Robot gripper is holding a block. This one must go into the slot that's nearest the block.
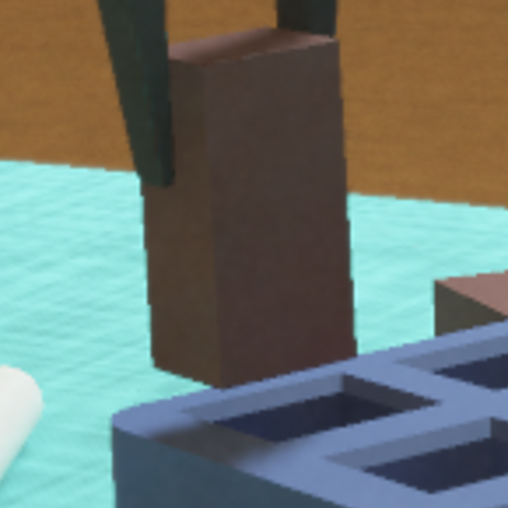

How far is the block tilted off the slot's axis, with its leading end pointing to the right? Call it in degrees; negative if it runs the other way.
0
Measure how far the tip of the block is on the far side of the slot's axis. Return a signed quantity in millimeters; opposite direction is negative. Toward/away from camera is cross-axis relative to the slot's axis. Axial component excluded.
-5.8
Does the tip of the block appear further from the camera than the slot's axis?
No
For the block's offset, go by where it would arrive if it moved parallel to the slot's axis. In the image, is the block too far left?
Yes
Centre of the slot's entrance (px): (309, 406)
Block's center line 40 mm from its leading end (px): (236, 71)
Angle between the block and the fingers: 1 deg
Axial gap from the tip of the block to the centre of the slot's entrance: 7.7 mm
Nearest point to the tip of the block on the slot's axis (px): (307, 351)
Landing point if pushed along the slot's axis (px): (257, 419)
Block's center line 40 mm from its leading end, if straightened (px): (239, 71)
